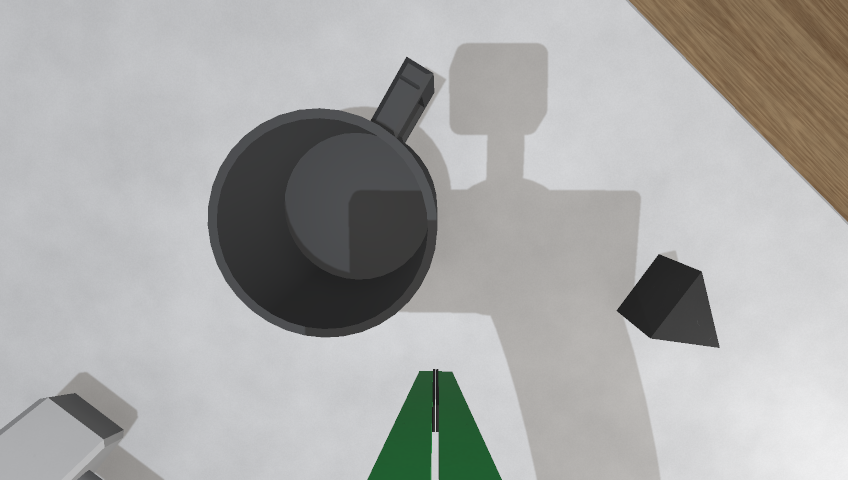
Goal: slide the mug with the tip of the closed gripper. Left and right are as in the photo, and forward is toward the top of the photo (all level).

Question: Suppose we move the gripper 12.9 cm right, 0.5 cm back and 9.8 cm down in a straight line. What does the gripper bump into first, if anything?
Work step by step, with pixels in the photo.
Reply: Path of the gripper's tip: (435, 380) to (700, 303)
Height above the table: 12.9 cm to 3.1 cm
After 14.3 cm, a finger hits the triangular plastic block at (681, 301).
Answer: The triangular plastic block
